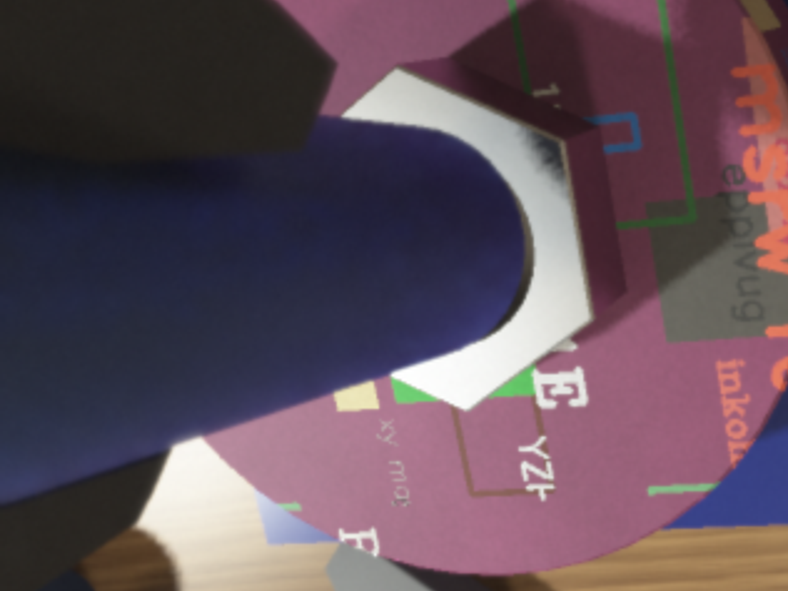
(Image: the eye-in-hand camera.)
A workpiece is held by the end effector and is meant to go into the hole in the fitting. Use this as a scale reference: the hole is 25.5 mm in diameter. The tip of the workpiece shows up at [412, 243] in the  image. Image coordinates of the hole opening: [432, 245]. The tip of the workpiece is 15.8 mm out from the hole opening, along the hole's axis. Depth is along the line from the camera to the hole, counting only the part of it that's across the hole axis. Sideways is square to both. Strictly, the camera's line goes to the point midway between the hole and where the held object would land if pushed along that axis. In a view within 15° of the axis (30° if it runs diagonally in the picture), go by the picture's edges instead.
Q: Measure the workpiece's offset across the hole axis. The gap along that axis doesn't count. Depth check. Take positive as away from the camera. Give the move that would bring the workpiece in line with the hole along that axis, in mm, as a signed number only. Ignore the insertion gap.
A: +7
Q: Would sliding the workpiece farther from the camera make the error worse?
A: No
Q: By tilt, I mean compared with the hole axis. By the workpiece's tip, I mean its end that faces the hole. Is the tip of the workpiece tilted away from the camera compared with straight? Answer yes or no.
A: yes
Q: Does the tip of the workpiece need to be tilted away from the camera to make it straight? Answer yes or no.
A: no
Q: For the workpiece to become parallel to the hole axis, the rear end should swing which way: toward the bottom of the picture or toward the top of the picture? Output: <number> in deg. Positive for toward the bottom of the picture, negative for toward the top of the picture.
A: 8
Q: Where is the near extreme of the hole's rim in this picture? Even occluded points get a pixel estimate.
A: [521, 203]
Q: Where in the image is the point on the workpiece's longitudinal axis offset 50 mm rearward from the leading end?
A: [30, 284]
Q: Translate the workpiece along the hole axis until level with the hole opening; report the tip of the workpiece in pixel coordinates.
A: [477, 214]
